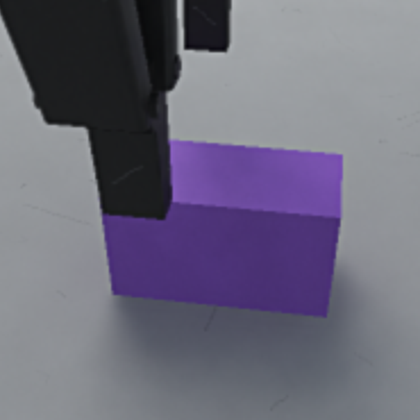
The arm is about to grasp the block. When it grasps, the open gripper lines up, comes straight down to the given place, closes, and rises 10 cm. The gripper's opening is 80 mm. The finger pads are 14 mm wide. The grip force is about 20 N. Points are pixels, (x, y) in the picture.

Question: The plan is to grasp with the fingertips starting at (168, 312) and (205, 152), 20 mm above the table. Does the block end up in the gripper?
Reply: Yes
